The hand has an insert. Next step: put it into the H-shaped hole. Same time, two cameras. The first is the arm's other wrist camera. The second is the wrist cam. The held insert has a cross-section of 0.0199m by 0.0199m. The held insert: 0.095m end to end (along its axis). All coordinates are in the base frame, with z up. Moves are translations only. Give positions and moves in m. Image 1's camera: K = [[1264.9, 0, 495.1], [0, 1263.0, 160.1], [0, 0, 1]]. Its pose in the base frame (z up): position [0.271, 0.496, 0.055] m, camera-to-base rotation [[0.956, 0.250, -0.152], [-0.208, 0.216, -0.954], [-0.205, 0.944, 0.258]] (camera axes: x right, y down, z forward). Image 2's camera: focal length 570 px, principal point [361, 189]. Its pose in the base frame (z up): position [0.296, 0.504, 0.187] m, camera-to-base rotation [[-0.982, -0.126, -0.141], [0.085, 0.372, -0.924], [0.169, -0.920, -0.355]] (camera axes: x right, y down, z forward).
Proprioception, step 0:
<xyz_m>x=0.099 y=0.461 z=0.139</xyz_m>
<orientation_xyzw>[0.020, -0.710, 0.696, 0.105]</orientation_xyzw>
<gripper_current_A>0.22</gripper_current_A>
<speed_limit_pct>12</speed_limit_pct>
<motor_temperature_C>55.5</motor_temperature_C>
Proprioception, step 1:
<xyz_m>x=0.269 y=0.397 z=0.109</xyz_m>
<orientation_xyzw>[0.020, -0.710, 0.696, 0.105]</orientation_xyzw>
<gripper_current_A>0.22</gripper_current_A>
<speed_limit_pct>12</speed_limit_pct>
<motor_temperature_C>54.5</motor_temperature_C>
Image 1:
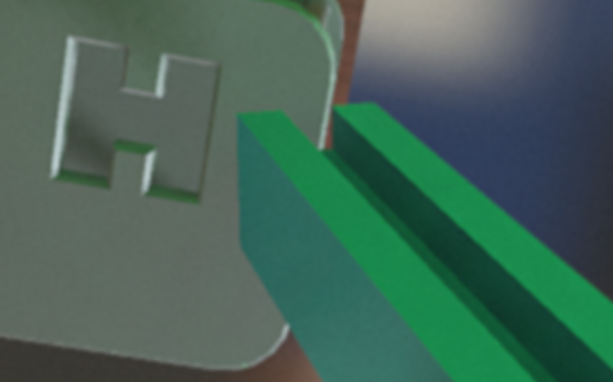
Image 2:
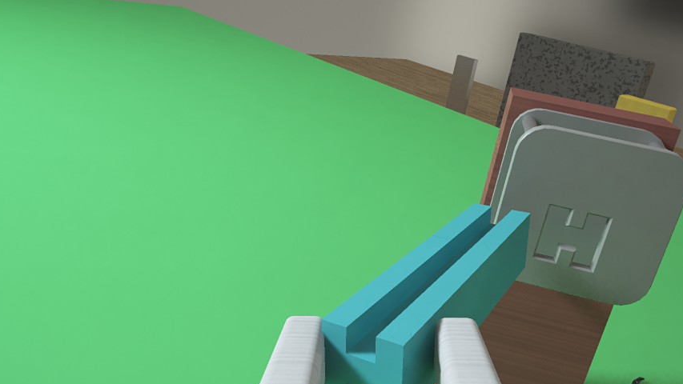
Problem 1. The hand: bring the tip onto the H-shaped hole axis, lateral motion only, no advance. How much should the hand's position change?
x=-0.025 y=0.008 z=0.000
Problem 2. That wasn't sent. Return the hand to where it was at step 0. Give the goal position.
x=0.099 y=0.461 z=0.139
